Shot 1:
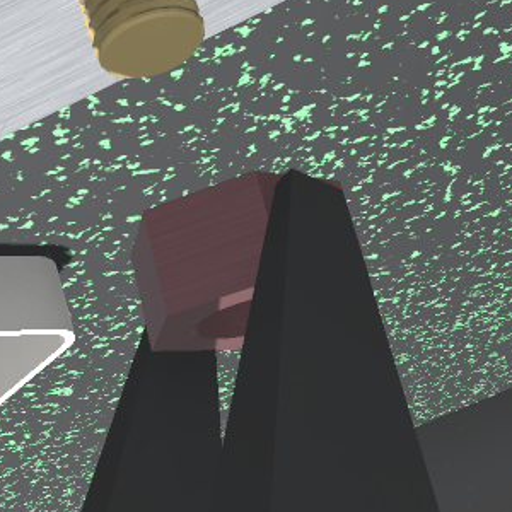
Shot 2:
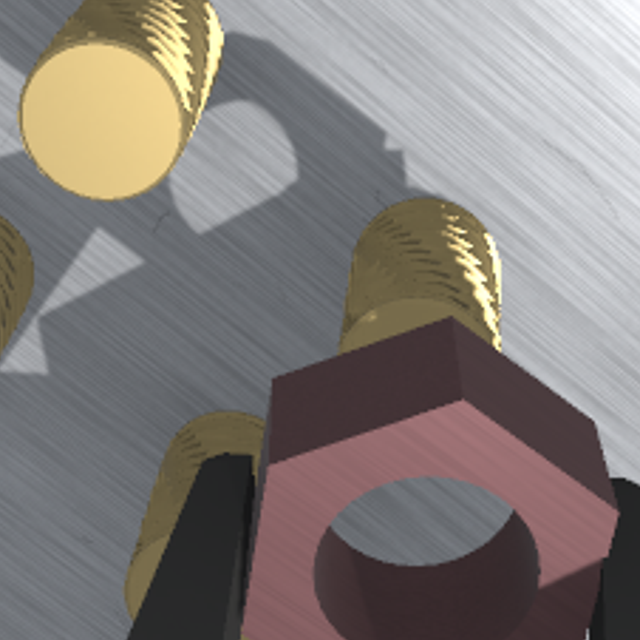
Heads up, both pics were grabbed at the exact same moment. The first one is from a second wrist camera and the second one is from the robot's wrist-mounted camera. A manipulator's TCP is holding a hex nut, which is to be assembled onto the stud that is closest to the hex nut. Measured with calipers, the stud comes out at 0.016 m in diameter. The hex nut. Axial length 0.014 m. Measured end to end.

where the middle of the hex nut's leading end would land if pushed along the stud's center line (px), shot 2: (426, 340)

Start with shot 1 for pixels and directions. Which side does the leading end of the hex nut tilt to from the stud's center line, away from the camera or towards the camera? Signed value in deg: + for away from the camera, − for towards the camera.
-2.2

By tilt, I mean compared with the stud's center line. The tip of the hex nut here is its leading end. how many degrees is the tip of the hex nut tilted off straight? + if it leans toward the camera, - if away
+2.2°
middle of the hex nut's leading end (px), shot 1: (231, 217)
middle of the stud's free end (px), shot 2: (417, 374)
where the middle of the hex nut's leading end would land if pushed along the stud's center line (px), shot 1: (172, 52)
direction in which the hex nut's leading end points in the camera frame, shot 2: [0.02, -0.45, 0.89]

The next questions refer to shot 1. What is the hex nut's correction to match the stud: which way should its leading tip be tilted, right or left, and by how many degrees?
Left, 4.6 degrees

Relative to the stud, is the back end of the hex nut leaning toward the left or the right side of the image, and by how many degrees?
Toward the left side, 4.6 degrees
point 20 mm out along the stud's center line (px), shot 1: (196, 172)
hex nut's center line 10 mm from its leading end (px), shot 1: (251, 289)

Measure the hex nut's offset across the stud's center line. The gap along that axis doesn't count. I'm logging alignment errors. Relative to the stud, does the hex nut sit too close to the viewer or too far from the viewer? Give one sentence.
It sits too far from the viewer.

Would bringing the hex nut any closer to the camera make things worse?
No

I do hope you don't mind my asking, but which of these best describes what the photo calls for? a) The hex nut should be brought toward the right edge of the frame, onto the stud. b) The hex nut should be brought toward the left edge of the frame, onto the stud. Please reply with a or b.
b
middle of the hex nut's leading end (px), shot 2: (417, 478)
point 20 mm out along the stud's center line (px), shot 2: (410, 478)
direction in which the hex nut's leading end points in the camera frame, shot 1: [-0.22, -0.89, 0.41]
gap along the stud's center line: 26.5 mm
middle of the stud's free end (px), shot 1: (153, 48)
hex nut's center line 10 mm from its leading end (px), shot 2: (423, 547)

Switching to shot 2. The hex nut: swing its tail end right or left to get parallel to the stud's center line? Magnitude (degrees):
4.6° left
